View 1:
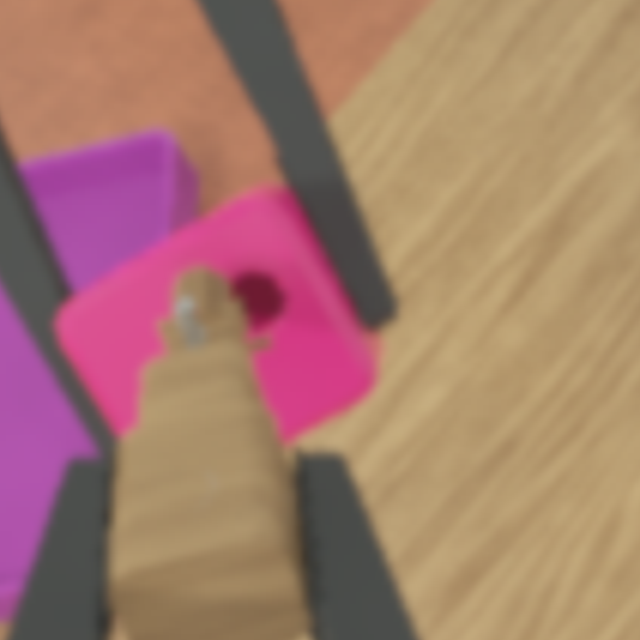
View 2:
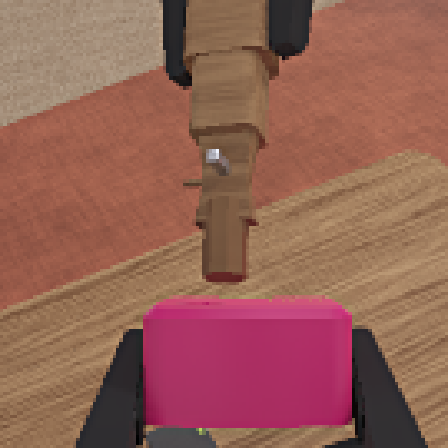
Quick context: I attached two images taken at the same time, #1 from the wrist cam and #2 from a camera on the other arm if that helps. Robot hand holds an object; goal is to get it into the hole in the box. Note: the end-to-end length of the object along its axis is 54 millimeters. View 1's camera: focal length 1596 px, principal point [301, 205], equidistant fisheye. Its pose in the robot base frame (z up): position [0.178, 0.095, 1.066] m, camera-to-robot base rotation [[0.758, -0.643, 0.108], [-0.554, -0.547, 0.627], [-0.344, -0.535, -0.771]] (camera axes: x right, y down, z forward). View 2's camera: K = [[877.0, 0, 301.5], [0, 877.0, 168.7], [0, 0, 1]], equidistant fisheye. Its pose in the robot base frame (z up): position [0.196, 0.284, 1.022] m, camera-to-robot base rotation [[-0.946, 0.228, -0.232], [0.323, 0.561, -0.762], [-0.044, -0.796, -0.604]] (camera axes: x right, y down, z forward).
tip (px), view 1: [201, 291]
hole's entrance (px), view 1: [255, 301]
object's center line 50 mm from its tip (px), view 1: [209, 579]
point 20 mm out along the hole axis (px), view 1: [229, 337]
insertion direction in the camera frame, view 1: [0.09, -0.11, 0.99]
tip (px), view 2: [224, 278]
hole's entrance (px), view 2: [200, 302]
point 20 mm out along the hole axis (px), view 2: [200, 162]
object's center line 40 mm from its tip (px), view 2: [232, 31]
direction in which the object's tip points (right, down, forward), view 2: [0.01, 0.91, -0.41]
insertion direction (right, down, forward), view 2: [0.00, 1.00, -0.09]
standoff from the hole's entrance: 3.6 mm
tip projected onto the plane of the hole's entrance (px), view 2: [224, 304]
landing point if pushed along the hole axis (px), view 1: [206, 285]
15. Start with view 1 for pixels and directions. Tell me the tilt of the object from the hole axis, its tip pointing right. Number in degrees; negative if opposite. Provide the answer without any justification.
-8.8
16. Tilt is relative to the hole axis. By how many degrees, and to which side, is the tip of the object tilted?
8.8° to the left
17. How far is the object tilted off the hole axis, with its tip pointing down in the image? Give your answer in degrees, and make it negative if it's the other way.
-16.6
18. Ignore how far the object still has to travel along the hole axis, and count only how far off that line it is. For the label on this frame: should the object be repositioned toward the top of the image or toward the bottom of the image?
Bottom
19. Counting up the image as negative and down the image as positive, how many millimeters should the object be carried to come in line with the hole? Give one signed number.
+1.6 mm
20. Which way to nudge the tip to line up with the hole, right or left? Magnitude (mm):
right, 5.1 mm
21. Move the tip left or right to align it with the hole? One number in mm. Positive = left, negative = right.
-5.1
